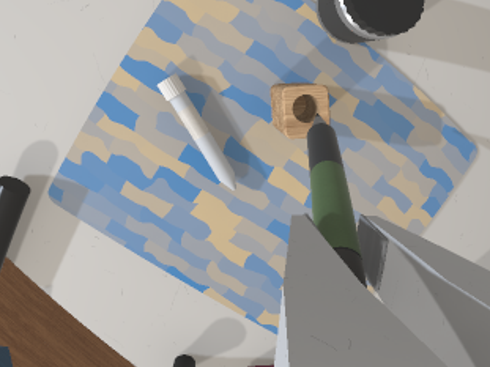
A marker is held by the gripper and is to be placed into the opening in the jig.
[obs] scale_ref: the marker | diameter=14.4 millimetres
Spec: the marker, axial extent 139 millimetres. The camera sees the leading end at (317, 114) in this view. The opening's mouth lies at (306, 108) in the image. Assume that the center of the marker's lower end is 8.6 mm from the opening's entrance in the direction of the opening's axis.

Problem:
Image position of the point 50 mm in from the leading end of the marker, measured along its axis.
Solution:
(324, 154)
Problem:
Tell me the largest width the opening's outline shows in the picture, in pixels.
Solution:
29 px
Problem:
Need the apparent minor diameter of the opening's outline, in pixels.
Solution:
28 px
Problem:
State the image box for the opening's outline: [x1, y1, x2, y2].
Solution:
[292, 94, 320, 122]
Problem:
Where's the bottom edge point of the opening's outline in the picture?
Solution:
(305, 122)
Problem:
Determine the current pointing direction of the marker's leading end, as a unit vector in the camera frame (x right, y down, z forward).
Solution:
[0.17, -0.56, 0.81]
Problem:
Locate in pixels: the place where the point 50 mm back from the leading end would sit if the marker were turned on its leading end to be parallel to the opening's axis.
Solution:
(346, 126)
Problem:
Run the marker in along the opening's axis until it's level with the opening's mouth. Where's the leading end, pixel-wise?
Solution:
(313, 113)
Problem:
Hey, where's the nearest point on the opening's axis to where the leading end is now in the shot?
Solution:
(310, 110)
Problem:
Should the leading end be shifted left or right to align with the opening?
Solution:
left
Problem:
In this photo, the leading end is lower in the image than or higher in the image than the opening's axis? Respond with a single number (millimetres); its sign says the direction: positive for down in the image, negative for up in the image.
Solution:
2.5
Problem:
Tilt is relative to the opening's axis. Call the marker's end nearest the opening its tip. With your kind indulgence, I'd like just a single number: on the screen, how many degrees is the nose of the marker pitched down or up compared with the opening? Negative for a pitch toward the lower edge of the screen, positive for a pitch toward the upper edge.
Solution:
+15°
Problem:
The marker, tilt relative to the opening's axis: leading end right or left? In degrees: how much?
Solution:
right, 10 deg
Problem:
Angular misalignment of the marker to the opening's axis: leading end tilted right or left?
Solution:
right
